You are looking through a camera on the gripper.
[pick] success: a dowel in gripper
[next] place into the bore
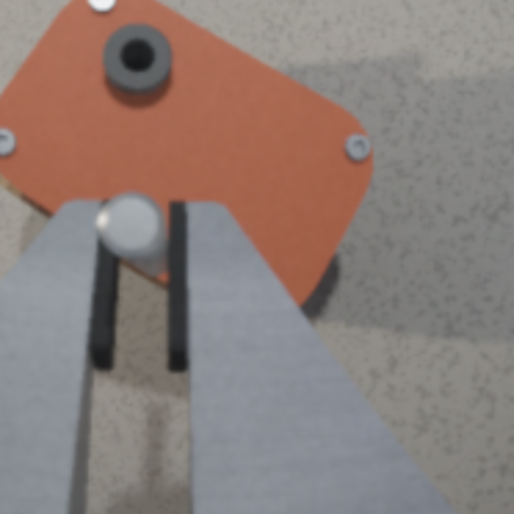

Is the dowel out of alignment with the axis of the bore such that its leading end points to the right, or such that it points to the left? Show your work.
Leading end at [155, 262]
50 mm back along its center line: [141, 239]
If it were straight, that would be at [177, 279]
The difference has a component of 35.8 px to the left
At about 11.68 px/mm, that's 35.8 / 11.68 = 3.1 mm
Its back end leans asin(3.1 / 50) = 4° that way, so its leading end points to the right
Answer: right
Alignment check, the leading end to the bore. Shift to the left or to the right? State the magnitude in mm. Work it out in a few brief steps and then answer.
Leading end at [155, 262], bore at [137, 55]
Gap along the axis ≈ 7.4 mm
Pushed straight in, it lands at [153, 260]
Its miss has a component of 18.5 px to the right
Scale that way ≈ 5.97 px/mm
Offset = 18.5 / 5.97 = 3.1 mm
Answer: 3.1 mm left
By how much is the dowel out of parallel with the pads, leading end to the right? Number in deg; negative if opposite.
0
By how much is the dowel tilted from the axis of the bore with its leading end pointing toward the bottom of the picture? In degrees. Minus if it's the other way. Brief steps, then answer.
Leading end at [155, 262]
50 mm back along its center line: [141, 239]
If it were straight, that would be at [177, 279]
The difference has a component of 39.6 px toward the top of the picture
At about 11.17 px/mm, that's 39.6 / 11.17 = 3.5 mm
Its back end leans asin(3.5 / 50) = 4° that way, so its leading end points toward the bottom of the picture
Answer: 4
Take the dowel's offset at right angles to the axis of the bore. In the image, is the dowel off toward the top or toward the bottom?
Bottom
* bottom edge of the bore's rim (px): [137, 72]
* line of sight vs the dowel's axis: 3 degrees
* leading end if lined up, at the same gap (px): [138, 44]
